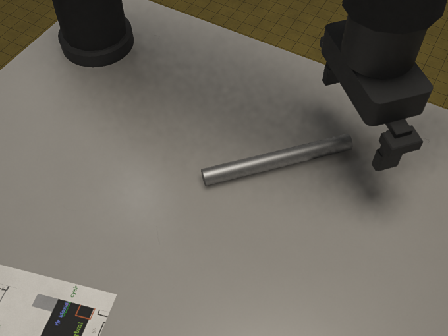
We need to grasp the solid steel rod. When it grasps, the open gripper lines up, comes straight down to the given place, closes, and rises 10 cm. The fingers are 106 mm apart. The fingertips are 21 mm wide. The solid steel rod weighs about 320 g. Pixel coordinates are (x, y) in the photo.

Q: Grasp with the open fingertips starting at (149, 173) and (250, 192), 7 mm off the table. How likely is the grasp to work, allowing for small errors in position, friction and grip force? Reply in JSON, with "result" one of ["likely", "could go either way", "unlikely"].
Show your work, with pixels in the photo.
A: Way in: clear.
The fingers overlap it by 11 mm from their tips.
They only catch its edge, so the first finger pushes it aside.
Answer: {"result": "unlikely"}
